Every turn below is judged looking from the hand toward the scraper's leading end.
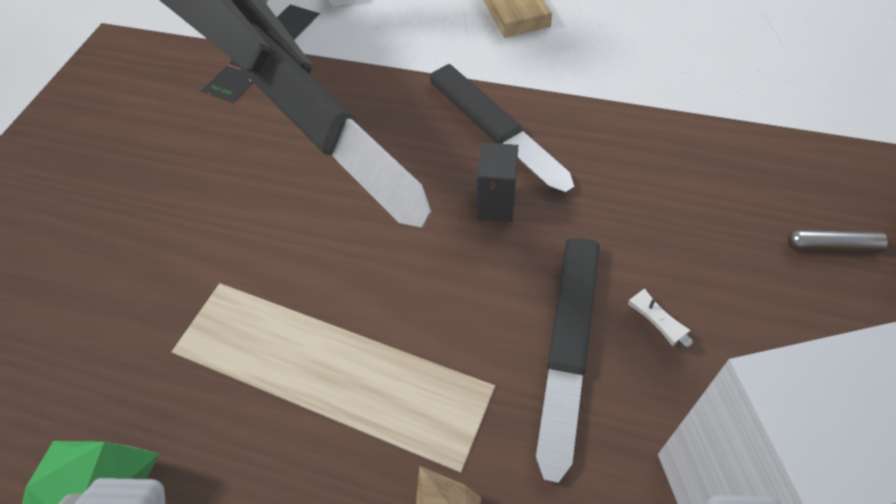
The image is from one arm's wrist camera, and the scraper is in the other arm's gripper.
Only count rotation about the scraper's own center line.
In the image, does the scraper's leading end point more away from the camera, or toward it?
toward
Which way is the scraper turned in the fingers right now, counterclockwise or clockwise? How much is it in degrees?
clockwise, 11 degrees
